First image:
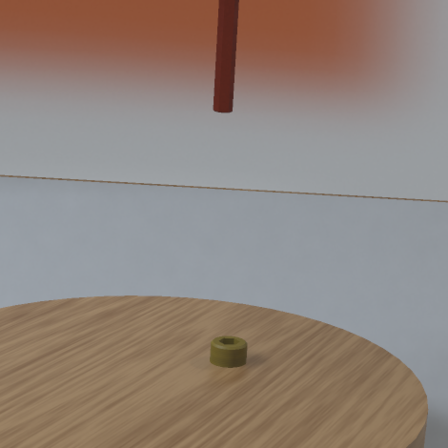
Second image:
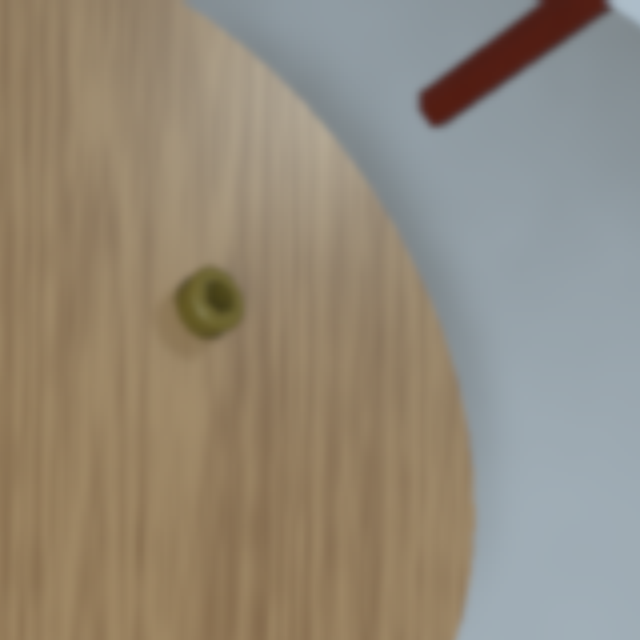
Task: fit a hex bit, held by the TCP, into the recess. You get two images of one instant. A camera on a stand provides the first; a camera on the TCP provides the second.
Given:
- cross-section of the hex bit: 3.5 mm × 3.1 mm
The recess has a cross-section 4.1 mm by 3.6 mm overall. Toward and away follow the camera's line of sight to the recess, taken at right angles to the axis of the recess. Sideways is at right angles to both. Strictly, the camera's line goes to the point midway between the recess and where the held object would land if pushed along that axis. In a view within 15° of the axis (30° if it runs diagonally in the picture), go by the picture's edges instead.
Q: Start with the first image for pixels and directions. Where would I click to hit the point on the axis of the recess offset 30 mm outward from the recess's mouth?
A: x=238, y=187

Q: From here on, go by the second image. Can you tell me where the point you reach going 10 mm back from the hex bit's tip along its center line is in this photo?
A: x=505, y=56

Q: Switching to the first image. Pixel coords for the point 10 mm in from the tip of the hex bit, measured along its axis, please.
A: x=225, y=56

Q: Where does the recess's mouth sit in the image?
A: x=229, y=341

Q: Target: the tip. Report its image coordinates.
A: x=222, y=111

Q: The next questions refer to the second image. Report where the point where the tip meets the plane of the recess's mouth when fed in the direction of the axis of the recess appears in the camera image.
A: x=187, y=285

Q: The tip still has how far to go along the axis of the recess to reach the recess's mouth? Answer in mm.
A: 43.3 mm

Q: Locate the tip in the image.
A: x=430, y=110

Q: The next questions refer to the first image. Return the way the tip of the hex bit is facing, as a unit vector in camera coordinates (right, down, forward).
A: [-0.09, 0.96, 0.26]

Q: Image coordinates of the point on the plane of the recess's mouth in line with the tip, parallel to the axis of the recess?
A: x=209, y=337

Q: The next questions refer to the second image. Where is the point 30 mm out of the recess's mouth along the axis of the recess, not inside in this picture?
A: x=377, y=189

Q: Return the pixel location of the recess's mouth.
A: x=219, y=296

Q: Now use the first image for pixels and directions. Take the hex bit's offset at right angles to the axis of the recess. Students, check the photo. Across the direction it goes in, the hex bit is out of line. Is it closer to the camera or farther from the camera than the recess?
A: Farther

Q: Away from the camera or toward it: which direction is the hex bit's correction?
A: Toward the camera.

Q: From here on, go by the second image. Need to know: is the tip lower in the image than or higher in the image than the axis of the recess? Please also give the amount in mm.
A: 2.8 mm higher
